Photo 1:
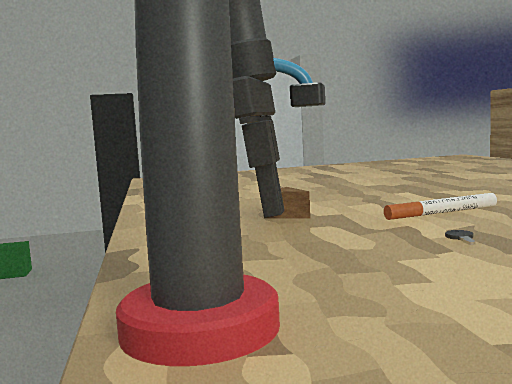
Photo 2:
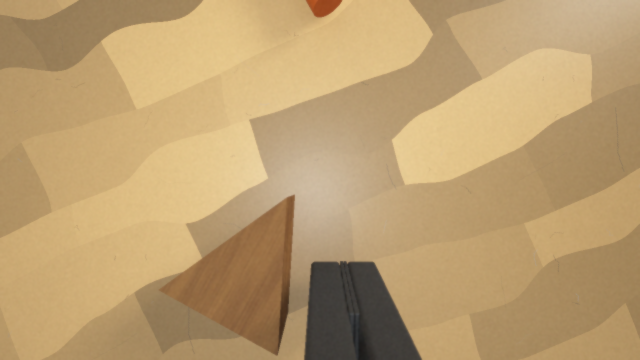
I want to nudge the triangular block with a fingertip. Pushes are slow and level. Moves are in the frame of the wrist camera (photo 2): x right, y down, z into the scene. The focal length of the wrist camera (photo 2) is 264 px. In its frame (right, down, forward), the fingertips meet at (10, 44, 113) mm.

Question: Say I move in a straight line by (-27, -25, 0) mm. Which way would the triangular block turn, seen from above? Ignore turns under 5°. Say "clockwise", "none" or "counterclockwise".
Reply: counterclockwise

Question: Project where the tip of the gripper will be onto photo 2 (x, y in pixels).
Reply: (279, 225)

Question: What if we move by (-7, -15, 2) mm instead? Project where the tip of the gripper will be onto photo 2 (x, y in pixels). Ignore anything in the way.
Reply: (326, 247)
